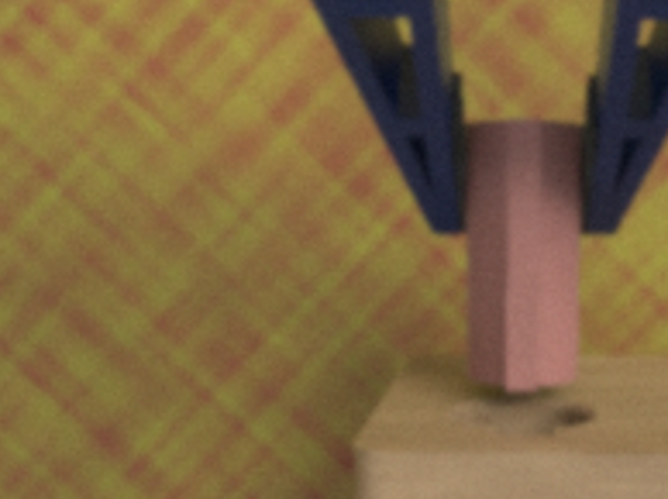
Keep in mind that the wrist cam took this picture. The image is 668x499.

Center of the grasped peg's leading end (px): [521, 375]
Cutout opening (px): [521, 412]
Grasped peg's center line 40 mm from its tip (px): [524, 133]
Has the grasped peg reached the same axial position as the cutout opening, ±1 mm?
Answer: No
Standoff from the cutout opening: 0.0032 m
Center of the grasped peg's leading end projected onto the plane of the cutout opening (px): [521, 394]
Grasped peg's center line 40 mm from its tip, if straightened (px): [523, 133]
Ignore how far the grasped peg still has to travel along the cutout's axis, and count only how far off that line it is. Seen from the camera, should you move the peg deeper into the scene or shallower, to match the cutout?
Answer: Shallower
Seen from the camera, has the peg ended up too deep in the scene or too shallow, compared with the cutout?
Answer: Too deep
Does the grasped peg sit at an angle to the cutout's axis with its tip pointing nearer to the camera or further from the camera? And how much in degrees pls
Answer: 0°
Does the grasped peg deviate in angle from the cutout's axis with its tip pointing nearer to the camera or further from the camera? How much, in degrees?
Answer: 0°
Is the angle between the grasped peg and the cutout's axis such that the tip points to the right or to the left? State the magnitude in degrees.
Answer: 0°
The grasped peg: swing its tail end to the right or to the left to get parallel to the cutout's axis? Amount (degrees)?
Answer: 0°
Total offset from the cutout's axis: 0.0140 m
